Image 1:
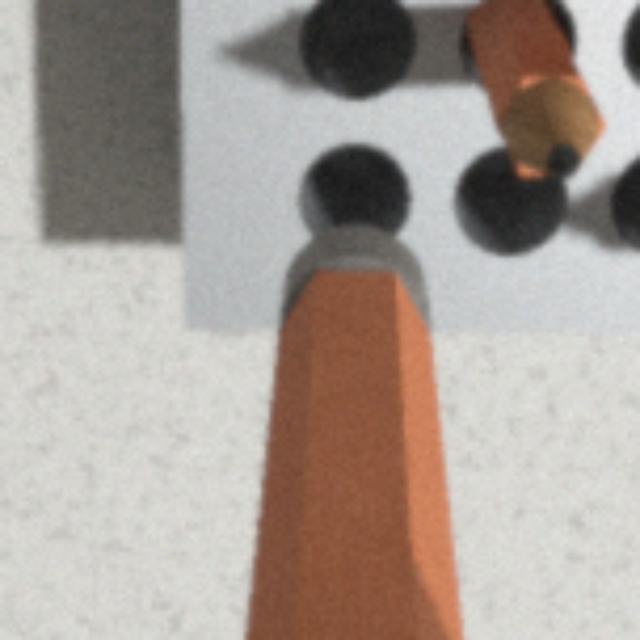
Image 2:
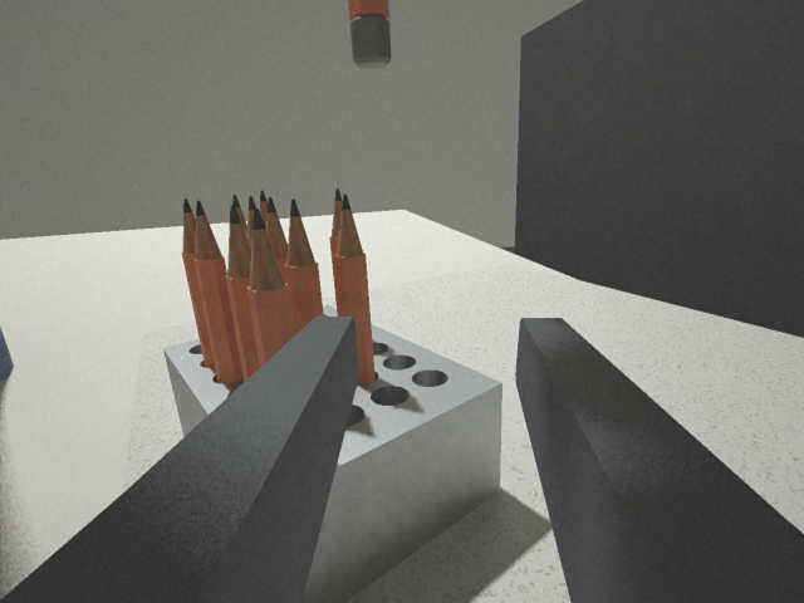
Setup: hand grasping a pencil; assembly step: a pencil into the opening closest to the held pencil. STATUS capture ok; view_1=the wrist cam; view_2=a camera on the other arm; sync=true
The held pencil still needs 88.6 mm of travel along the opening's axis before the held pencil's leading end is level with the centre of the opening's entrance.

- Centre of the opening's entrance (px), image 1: [357, 42]
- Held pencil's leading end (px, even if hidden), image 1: [354, 291]
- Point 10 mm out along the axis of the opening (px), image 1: [357, 59]
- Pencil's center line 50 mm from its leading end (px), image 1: [354, 600]
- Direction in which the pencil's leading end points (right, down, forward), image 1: [0.07, -0.39, 0.92]
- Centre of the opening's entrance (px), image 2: [390, 395]
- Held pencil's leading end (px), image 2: [372, 65]
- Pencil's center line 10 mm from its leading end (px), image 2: [369, 17]
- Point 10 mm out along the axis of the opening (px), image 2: [388, 365]
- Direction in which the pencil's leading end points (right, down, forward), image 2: [0.05, 0.95, 0.31]
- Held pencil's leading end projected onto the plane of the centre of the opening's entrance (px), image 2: [393, 394]
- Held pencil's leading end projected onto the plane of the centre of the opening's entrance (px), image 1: [355, 52]
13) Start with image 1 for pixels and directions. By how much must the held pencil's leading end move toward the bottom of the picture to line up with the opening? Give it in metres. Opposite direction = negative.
-0.0010
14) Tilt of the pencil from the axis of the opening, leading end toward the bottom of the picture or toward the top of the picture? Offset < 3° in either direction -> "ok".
ok
